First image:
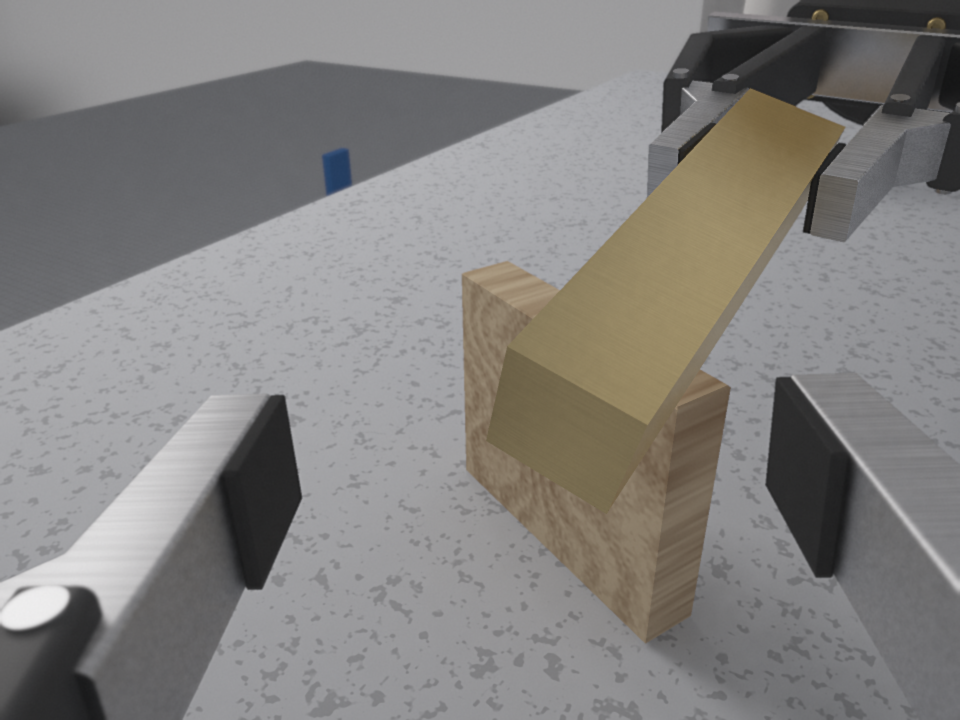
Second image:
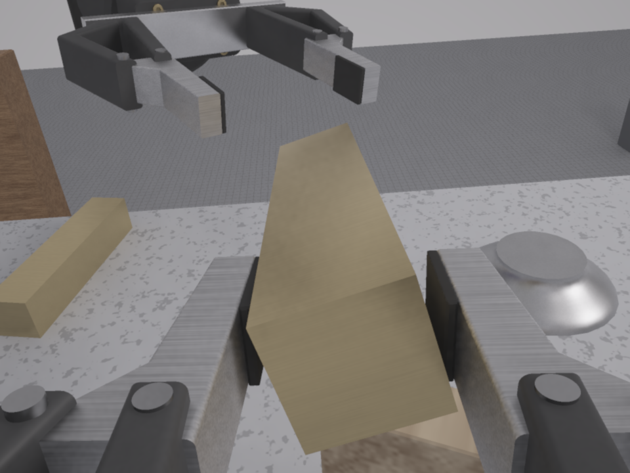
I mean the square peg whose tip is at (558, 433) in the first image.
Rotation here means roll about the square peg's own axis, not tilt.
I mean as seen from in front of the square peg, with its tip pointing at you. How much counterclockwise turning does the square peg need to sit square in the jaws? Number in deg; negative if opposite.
16

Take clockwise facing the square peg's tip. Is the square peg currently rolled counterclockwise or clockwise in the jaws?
clockwise

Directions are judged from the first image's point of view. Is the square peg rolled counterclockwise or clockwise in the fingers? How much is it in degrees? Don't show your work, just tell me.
clockwise, 16 degrees
